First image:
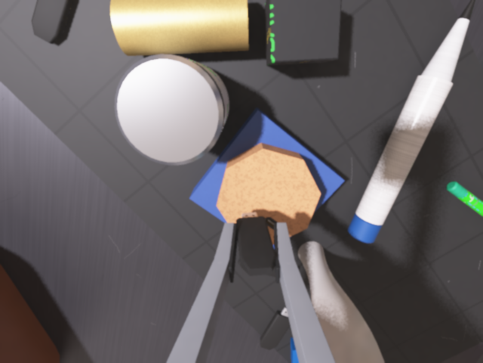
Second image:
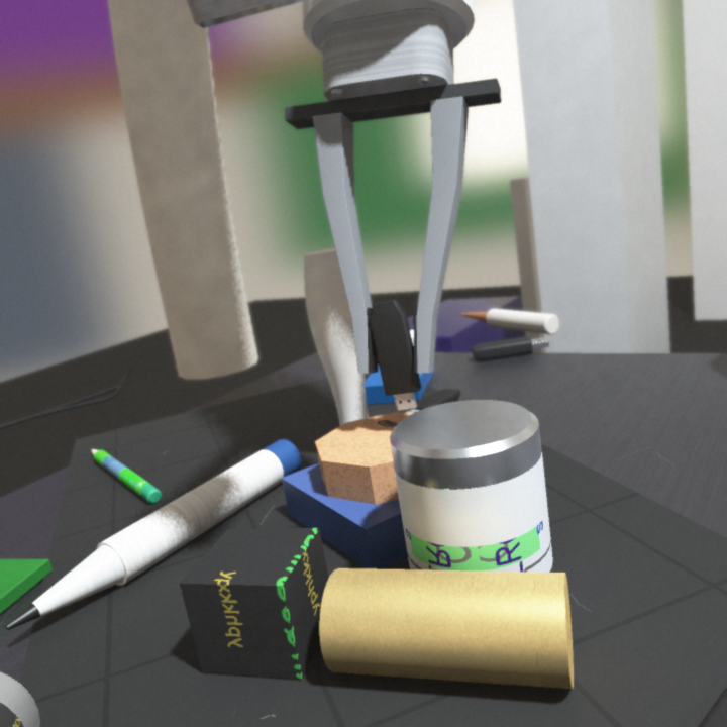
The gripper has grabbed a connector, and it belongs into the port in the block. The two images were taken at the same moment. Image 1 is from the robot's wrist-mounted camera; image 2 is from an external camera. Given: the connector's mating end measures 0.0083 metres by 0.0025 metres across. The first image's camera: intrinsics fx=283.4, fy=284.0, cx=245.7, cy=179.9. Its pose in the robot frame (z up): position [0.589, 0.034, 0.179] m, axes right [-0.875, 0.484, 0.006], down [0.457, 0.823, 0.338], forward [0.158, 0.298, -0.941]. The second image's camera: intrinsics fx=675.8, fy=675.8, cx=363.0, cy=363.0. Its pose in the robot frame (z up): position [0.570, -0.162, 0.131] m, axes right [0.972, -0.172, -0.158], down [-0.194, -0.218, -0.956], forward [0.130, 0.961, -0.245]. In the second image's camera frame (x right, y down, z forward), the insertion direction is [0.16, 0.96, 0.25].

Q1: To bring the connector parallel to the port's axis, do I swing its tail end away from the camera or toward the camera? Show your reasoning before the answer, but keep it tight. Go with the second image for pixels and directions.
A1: If it were straight, the connector would be seen about 71° from end-on
It's seen about 76° from end-on
Its tail end leans 76 - 71 = 5° away from the camera, so its tip points toward the camera
So: Toward
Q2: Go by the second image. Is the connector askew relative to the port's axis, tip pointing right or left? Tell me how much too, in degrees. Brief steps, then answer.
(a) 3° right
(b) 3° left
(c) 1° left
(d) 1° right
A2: Tip at [407, 408]
30 mm back along its center line: [391, 336]
If it were straight, that would be at [396, 337]
The difference has a component of 4.1 px left
At about 2.52 px/mm, that's 4.1 / 2.52 = 1.6 mm
Its tail end leans asin(1.6 / 30) = 3° that way, so its tip points right
So: a
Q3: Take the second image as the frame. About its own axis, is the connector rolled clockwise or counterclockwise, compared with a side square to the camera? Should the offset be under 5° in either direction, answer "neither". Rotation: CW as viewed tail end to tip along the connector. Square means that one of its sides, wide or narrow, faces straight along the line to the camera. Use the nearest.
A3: Clockwise
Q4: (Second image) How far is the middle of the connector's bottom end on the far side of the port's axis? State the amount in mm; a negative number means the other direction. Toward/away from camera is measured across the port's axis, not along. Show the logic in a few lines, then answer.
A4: The second image: tip at [407, 408], port at [387, 423]
The first image: tip at [249, 214], port at [272, 223]
Let g be the gap along the axis, d the offset away from the second image's camera, and s the offset to the right in the second image
s ≈ 9.2 mm
In the second image it looks 4.7 mm out along the axis: 0.94 g + 0.33 d - 0.01 s = 4.7
In the first image it looks -7.0 mm out along the axis: 0.48 g + 0.87 d + 0.11 s = -7.0
Solving: g = 10.3 mm, d = -14.9 mm
So: -14.9
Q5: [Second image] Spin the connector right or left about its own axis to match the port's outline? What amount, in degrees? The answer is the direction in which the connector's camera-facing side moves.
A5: 40° left
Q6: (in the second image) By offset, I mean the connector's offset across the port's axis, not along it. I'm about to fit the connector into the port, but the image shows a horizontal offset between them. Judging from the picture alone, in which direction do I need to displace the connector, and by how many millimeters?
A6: Left, 9.2 mm.
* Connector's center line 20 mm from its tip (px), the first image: [253, 236]
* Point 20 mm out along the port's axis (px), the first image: [276, 242]
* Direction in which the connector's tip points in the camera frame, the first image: [-0.08, -0.39, 0.92]
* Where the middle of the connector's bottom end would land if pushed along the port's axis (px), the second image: [410, 432]
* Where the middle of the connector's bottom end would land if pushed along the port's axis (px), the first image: [249, 206]
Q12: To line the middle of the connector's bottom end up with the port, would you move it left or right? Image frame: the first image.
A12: Right
